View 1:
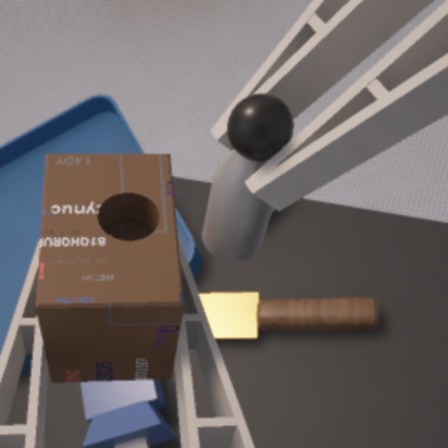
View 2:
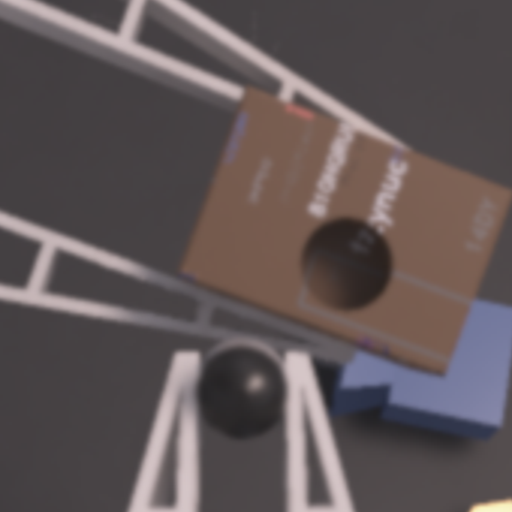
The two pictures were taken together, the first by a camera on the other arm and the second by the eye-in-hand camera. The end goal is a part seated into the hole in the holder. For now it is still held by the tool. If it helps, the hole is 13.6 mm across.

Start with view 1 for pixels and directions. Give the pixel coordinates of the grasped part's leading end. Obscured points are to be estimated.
(231, 239)
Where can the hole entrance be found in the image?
(128, 216)
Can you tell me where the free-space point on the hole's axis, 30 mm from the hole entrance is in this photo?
(131, 107)
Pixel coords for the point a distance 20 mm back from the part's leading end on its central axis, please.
(248, 172)
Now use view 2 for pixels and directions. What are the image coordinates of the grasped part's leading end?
(242, 381)
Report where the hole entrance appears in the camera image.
(347, 264)
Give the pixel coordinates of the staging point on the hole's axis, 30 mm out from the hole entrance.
(368, 250)
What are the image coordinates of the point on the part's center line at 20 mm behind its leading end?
(242, 388)
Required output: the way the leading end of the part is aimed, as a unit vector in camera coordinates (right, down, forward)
[-0.10, -0.07, 0.99]
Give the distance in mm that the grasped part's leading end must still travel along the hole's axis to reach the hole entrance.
2.4 mm
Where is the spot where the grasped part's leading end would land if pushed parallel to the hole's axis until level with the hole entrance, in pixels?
(242, 381)
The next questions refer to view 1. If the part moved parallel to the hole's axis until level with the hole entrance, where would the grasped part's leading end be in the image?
(229, 246)
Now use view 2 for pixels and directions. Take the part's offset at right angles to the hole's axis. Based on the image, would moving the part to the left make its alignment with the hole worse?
Yes
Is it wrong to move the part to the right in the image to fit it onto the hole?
No
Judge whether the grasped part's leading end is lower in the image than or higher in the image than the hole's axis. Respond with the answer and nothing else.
Lower
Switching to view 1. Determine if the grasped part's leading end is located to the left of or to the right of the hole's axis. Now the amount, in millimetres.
Right, 22.4 mm
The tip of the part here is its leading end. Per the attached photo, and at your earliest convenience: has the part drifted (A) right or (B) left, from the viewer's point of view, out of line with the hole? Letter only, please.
A
